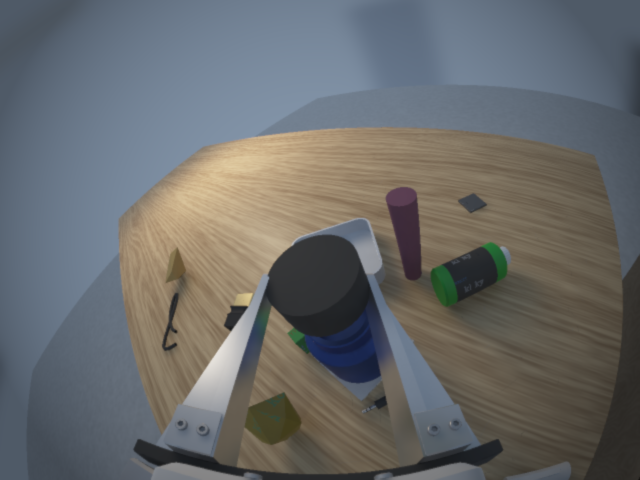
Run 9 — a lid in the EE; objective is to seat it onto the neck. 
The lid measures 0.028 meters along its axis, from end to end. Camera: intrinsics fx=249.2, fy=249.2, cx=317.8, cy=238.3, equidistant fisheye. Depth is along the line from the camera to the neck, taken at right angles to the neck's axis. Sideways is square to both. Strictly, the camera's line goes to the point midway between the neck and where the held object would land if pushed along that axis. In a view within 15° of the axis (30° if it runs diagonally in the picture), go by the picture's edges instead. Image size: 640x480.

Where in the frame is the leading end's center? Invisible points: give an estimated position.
(325, 295)

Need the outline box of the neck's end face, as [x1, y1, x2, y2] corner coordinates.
[304, 284, 372, 346]

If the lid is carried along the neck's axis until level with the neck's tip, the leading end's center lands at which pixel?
(336, 313)

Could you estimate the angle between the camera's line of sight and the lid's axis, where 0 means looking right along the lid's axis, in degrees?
38.7

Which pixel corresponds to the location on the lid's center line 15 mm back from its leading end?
(317, 283)

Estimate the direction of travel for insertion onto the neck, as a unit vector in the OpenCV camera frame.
[0.35, 0.69, 0.63]

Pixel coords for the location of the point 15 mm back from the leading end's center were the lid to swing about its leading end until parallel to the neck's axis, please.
(317, 283)

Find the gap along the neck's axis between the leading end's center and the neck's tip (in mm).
24.8

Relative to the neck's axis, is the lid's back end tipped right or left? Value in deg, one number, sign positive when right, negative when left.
-0.4

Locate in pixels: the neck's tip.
(337, 313)

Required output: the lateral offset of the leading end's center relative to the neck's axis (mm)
0.4
